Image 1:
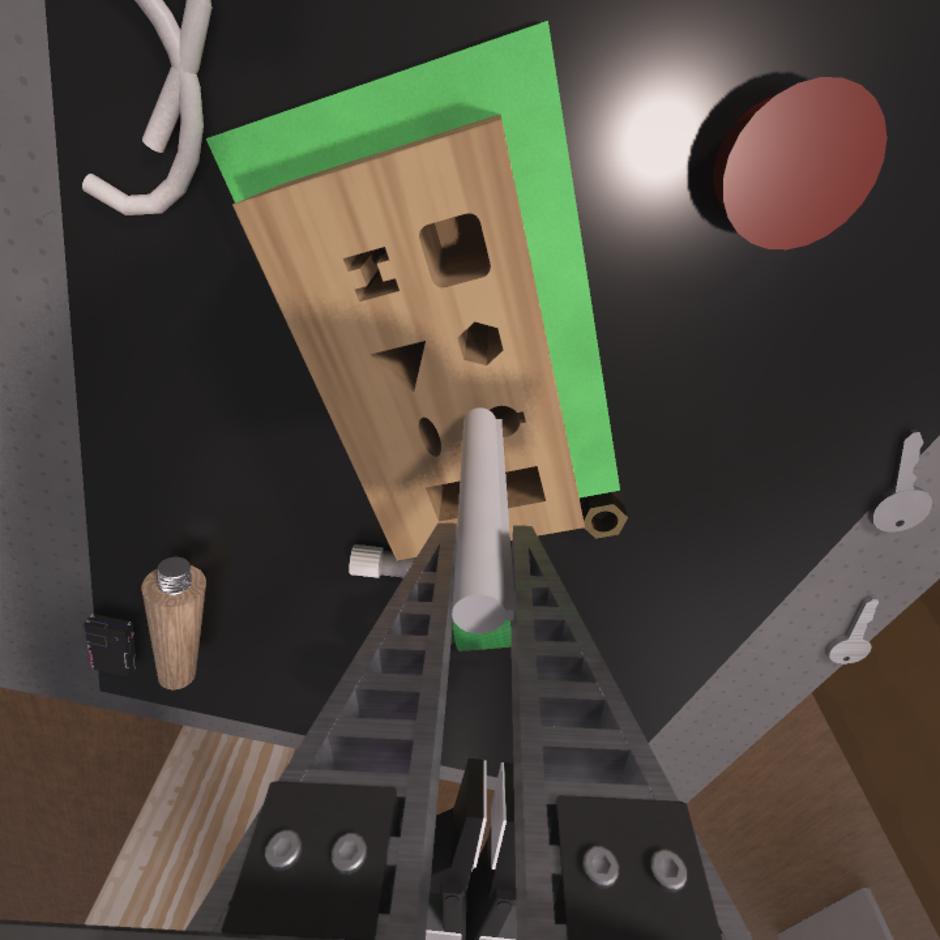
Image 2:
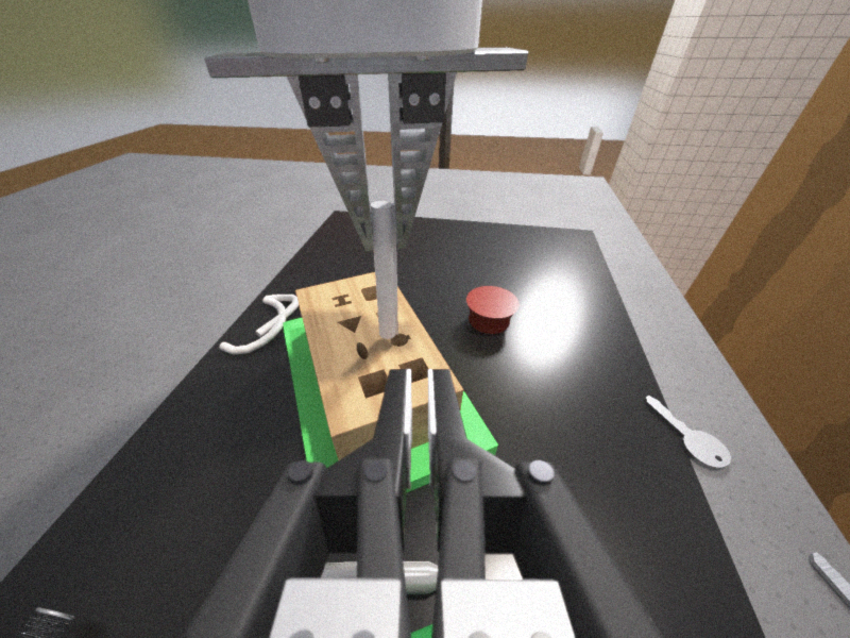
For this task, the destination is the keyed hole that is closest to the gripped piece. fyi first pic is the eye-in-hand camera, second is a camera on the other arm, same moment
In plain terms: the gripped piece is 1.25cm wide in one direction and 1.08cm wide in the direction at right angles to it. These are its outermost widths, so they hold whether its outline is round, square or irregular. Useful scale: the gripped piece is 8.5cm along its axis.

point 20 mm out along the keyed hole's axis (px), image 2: [397, 317]
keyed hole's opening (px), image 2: [399, 339]
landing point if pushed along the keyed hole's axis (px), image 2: [387, 338]
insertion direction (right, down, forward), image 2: [0.01, 0.76, 0.65]
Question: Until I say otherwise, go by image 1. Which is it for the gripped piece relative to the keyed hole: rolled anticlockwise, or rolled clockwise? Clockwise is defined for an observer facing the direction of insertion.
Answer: clockwise
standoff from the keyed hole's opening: 4.7 mm
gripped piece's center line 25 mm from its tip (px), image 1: [479, 461]
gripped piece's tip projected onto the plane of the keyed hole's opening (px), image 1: [480, 416]
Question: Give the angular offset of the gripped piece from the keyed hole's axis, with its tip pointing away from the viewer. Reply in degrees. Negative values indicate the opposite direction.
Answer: 3
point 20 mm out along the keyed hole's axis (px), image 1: [502, 453]
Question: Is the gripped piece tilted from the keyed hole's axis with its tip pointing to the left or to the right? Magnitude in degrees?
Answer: 1° left
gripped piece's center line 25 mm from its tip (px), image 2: [386, 302]
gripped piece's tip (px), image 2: [387, 333]
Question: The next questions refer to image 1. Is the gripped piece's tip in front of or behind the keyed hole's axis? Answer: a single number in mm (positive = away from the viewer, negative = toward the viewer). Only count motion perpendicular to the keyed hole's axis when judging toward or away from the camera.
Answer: -2.1
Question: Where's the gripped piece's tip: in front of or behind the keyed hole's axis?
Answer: in front
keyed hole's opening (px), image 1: [501, 421]
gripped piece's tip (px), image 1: [479, 422]
